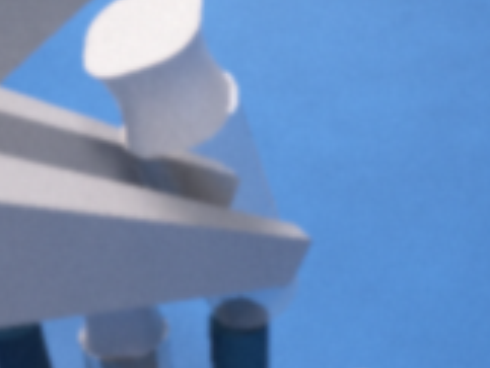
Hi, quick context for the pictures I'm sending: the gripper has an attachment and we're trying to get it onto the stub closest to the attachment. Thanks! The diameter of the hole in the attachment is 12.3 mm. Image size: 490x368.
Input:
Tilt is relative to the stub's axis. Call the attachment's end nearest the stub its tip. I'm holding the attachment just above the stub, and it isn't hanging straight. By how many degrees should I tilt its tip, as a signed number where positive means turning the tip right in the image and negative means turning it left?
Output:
-15.0°
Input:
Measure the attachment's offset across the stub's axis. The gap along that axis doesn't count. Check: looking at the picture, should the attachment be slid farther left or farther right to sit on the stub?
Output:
Farther left
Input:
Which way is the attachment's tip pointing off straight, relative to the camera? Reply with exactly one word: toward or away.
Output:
away
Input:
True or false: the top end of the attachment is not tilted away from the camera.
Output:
True
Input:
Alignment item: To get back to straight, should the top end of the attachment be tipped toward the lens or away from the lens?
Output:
The top end should be tipped 14.0° away from the lens.
